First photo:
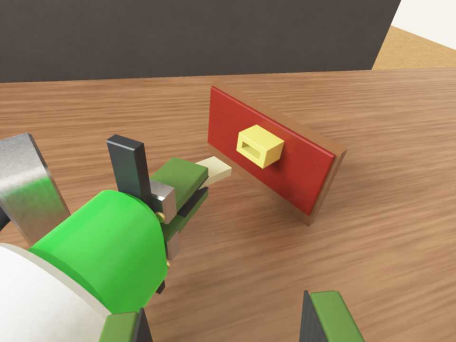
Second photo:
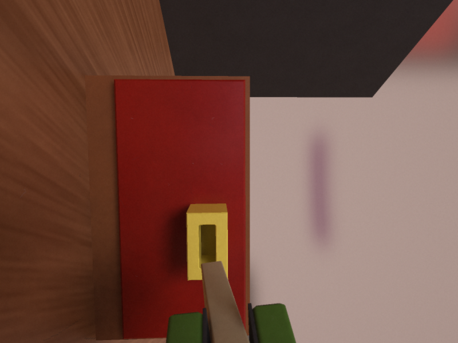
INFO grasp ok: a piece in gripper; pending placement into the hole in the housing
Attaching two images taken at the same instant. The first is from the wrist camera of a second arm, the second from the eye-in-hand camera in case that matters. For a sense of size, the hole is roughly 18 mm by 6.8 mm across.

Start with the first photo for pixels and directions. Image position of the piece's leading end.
[222, 165]
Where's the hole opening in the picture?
[250, 150]
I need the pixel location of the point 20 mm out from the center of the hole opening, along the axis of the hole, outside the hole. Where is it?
[230, 160]
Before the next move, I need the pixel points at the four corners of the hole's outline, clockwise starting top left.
[242, 141], [260, 152], [258, 160], [241, 148]
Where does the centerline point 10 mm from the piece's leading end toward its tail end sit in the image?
[210, 170]
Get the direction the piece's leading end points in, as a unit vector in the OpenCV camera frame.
[0.71, -0.30, 0.63]
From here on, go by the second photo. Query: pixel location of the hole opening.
[207, 246]
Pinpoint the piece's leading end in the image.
[213, 290]
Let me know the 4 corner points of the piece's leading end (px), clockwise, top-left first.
[200, 263], [221, 260], [226, 316], [205, 320]
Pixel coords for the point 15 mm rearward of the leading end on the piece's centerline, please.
[220, 319]
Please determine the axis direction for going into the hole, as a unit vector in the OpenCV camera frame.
[-0.05, -0.08, 1.00]
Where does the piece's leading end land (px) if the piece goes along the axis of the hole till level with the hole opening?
[214, 253]
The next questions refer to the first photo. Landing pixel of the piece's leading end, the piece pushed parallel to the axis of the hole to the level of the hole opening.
[253, 149]
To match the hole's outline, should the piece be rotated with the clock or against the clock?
with
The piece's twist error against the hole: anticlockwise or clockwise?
The twist error is anticlockwise.
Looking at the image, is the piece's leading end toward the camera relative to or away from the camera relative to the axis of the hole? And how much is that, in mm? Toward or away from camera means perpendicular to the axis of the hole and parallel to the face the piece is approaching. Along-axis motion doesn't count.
4.0 mm toward
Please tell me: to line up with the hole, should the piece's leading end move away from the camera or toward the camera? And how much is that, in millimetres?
4.0 mm away
